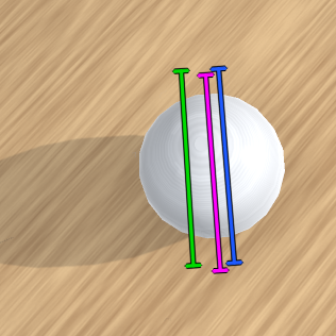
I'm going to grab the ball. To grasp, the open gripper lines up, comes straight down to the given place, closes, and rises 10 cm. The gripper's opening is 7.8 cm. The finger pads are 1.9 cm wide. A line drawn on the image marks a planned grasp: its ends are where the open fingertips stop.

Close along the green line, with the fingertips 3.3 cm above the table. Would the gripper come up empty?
No
